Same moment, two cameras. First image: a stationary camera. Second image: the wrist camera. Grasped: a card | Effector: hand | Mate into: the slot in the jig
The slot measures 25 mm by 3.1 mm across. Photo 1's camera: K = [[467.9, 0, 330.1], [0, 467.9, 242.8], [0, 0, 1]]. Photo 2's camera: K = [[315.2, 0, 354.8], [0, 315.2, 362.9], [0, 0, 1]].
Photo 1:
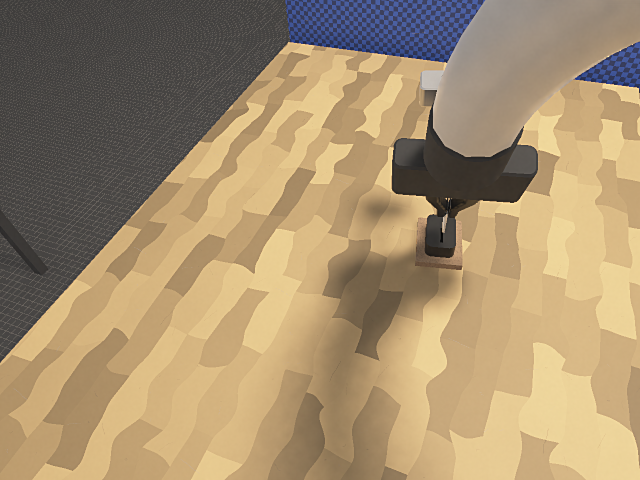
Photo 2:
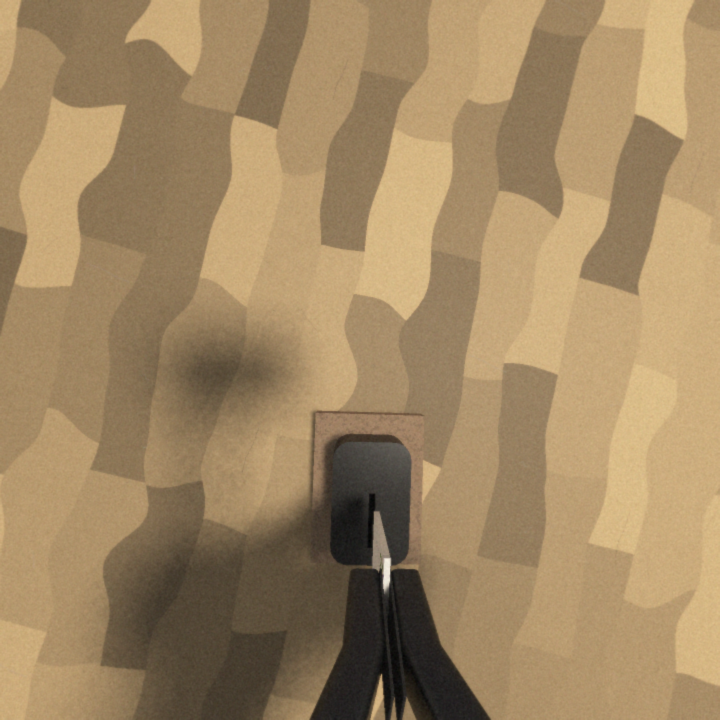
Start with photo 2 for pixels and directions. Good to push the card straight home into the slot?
Yes. It's lined up and straight, so push it straight in.

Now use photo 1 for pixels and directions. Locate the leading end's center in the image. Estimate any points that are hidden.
(443, 225)

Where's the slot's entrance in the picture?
(441, 235)

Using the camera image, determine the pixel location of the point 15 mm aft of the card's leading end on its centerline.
(445, 217)

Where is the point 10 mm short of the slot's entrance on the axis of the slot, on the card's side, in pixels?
(442, 229)

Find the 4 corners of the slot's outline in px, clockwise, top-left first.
(440, 227), (442, 228), (442, 242), (440, 242)

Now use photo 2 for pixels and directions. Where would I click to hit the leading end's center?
(375, 541)

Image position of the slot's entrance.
(371, 520)

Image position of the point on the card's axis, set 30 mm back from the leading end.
(385, 593)

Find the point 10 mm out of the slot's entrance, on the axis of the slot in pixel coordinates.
(373, 531)

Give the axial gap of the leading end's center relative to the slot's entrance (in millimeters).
17.4 mm

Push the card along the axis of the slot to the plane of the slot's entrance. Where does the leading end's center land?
(371, 520)

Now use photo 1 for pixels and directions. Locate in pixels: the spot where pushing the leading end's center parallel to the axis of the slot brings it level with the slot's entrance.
(441, 235)
